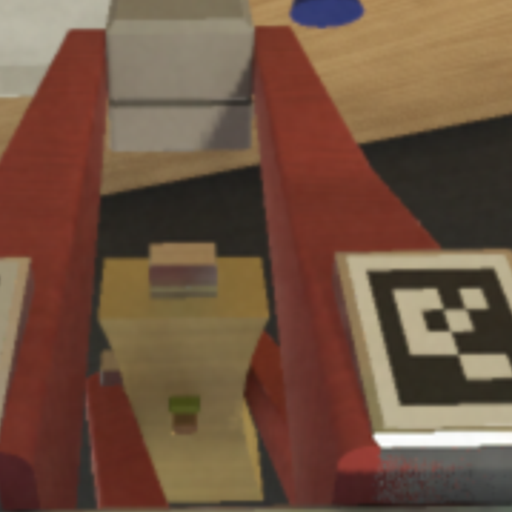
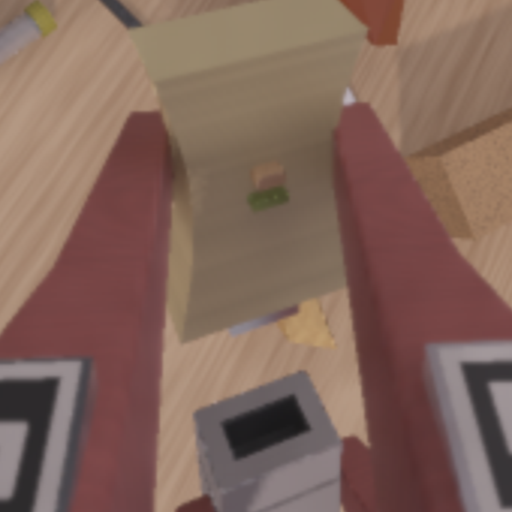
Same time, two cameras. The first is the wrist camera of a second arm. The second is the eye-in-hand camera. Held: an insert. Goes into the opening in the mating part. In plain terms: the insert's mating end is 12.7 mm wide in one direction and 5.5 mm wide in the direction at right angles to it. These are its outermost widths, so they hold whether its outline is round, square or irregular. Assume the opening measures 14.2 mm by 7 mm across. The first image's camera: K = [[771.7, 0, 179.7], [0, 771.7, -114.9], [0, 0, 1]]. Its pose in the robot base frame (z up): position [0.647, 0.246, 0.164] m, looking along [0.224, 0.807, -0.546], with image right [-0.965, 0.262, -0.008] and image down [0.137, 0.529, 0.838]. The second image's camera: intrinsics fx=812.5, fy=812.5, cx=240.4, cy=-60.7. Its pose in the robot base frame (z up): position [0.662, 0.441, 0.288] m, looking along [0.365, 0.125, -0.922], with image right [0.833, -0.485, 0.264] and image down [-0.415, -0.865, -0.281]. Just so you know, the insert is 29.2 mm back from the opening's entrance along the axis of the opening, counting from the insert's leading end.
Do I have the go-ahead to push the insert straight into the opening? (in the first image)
Yes. It's lined up and straight, so guide it straight in.
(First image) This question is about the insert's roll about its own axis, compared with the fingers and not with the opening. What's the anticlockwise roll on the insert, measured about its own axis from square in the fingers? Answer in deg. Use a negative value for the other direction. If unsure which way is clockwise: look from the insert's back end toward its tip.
20
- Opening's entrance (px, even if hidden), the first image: (180, 122)
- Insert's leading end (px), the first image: (182, 253)
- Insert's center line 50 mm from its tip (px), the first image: (185, 444)
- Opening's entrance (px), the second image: (265, 426)
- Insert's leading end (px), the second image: (260, 313)
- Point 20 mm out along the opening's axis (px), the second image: (261, 351)
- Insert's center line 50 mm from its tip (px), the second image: (248, 66)
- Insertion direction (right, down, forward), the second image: [0.05, 0.91, 0.41]
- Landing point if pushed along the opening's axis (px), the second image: (265, 426)
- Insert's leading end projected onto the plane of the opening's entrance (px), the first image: (180, 122)
